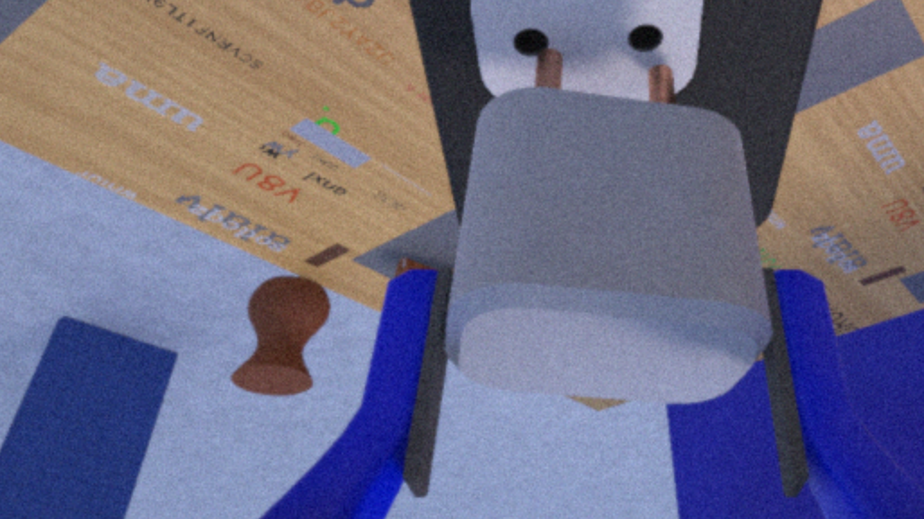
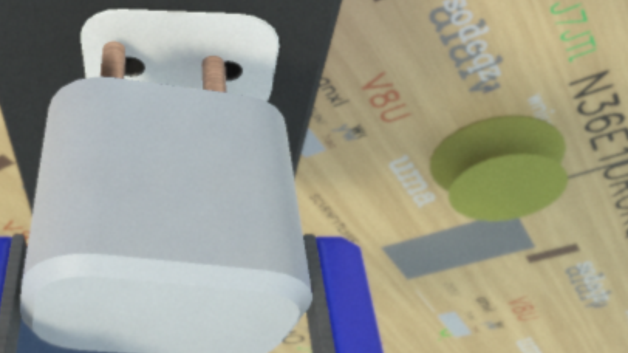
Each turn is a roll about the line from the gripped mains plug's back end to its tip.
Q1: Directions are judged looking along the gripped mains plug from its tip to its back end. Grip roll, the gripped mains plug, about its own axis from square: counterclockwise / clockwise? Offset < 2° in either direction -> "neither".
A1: Counterclockwise

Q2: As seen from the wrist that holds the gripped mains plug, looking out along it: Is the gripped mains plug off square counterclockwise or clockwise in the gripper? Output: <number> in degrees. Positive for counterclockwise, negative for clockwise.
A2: -11.0
